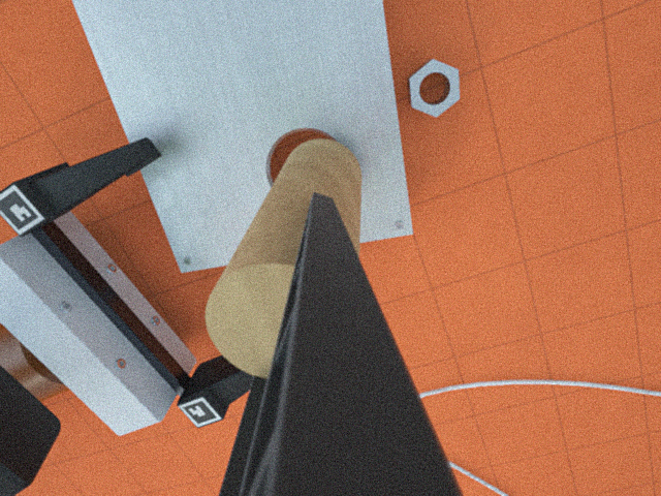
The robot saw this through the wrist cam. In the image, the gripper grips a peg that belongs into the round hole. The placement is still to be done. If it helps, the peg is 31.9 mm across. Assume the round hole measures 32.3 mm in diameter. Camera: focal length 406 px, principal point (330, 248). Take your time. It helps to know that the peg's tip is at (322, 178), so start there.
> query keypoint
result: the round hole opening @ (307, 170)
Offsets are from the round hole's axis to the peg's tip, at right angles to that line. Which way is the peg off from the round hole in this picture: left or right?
right
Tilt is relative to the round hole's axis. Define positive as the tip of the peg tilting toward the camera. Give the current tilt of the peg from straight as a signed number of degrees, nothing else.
5
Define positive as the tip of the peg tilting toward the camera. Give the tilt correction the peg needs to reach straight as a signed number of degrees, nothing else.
-5
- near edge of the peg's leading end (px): (334, 141)
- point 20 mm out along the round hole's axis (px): (302, 184)
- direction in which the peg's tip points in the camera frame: [0.08, -0.49, 0.87]
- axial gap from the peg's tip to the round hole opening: 6.3 mm
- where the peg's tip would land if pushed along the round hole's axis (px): (323, 174)
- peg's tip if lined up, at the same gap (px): (305, 174)
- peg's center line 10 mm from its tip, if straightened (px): (320, 185)
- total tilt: 5 degrees
